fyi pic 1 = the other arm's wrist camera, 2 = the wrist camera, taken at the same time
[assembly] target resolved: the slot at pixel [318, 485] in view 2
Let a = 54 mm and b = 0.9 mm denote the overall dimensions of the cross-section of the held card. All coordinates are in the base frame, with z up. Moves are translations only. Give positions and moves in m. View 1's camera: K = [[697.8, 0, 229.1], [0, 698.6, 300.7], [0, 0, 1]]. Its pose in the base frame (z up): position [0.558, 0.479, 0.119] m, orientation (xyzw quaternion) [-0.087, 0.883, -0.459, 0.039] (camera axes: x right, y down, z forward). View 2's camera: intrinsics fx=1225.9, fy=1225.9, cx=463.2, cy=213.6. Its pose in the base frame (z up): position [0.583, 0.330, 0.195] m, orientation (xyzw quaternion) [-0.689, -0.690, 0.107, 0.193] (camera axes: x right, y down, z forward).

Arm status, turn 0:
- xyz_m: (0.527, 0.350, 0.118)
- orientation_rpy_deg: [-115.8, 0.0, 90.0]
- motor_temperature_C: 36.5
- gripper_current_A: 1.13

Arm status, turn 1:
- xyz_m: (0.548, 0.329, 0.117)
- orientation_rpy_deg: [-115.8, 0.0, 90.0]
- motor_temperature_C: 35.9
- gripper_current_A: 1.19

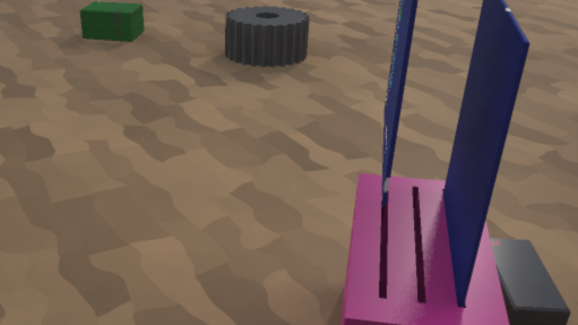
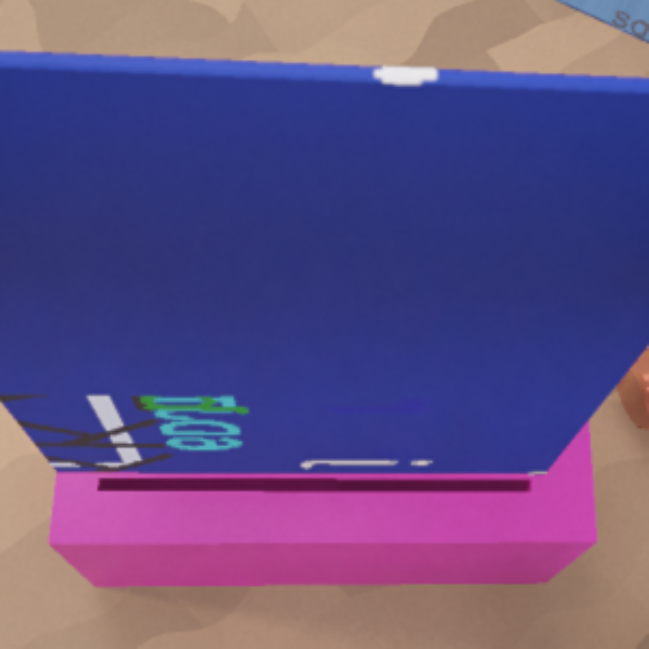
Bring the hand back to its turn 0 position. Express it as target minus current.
(-0.021, 0.021, 0.001)
